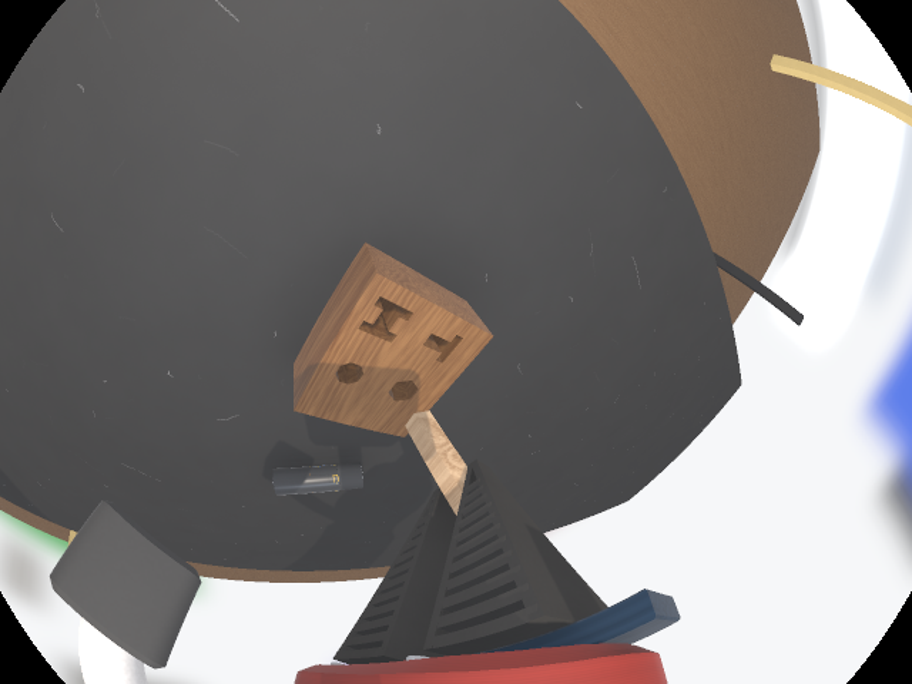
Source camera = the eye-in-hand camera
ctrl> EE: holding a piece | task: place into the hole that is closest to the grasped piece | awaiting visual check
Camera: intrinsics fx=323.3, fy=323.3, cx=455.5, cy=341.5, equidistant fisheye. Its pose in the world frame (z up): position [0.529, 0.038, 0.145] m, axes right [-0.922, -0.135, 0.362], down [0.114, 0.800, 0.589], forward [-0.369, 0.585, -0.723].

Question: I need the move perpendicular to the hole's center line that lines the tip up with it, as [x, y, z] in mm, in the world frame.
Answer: [2.8, -1.4, 0.0]
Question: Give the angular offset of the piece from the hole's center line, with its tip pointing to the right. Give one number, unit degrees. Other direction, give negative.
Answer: -7
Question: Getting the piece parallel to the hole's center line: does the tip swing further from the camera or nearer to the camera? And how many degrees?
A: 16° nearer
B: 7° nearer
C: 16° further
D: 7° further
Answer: B
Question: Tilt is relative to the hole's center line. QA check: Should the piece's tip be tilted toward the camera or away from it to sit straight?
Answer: The tip should be tilted 7° toward the camera.
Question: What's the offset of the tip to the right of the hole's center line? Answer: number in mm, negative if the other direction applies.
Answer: 2
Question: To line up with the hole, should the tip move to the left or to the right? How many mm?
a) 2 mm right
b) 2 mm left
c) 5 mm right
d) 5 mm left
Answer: b
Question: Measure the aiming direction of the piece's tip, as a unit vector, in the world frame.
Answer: [0.09, 0.14, -0.99]
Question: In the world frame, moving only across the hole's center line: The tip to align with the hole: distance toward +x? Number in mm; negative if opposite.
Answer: 3
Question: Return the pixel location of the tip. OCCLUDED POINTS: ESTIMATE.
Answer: [420, 422]
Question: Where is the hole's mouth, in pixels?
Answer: [403, 391]
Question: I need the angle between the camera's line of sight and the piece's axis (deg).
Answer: 48
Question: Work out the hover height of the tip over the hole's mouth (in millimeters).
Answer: 21
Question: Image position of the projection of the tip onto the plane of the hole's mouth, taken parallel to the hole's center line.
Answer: [408, 392]
